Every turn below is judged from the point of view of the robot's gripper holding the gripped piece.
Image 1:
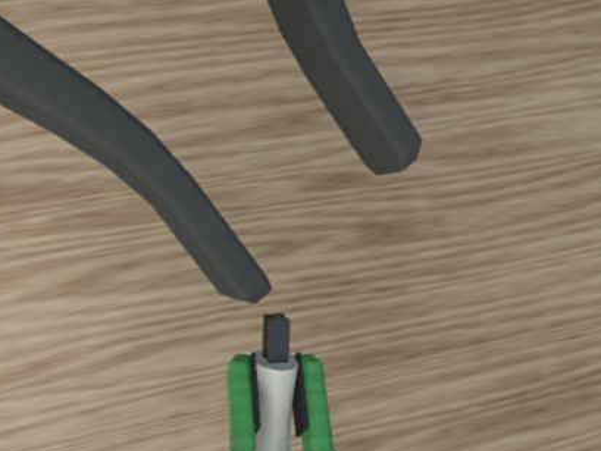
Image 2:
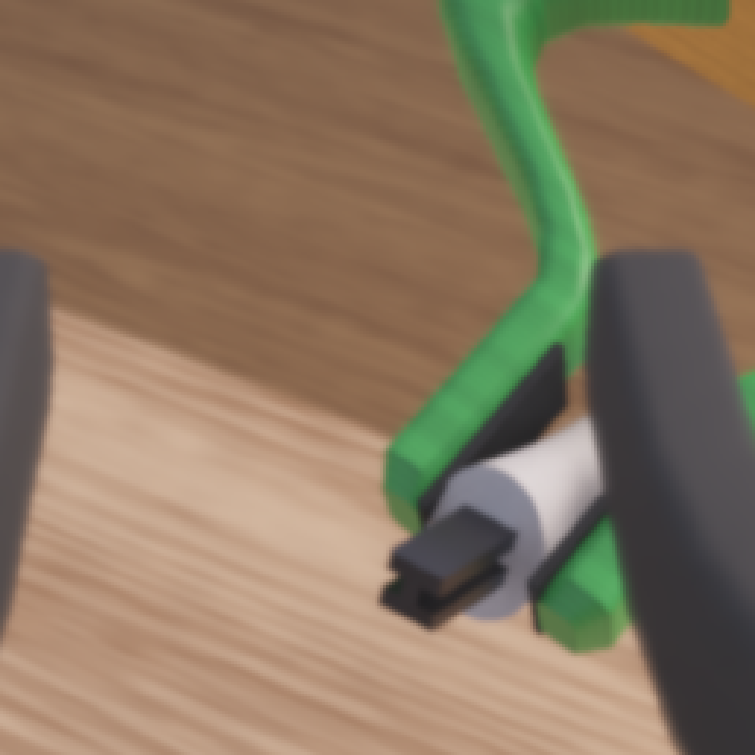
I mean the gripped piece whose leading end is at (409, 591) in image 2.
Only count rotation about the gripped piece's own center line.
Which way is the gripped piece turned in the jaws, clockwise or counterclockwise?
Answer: clockwise
